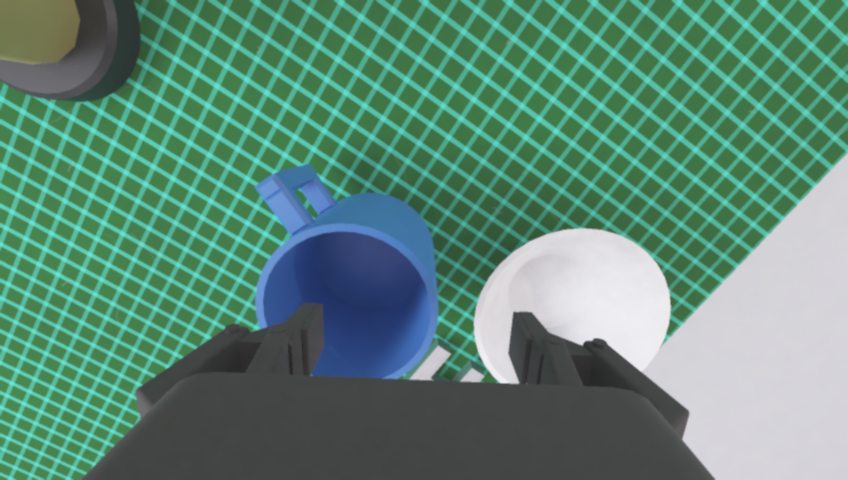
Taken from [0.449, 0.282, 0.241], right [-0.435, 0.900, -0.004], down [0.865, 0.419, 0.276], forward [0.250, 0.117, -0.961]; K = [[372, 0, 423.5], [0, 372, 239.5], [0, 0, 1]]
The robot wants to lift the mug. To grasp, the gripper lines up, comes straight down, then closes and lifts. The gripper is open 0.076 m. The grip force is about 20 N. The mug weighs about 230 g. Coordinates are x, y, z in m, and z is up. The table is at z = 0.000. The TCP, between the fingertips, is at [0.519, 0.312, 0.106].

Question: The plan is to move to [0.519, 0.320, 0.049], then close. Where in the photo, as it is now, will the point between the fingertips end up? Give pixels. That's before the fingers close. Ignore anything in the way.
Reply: [431, 281]

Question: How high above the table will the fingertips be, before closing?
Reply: 0.049 m

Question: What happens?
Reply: It's held firmly, and lifts cleanly.

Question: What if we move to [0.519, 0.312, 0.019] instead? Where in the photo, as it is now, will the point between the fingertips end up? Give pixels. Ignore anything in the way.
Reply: [420, 259]

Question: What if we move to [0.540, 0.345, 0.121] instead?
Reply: [468, 422]

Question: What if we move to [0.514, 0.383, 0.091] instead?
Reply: [559, 363]

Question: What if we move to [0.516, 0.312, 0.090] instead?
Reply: [420, 306]

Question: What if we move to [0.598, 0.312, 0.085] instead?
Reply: [352, 432]

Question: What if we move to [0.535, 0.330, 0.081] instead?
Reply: [437, 343]

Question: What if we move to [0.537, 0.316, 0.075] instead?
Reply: [409, 330]

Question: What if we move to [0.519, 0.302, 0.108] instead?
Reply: [392, 322]
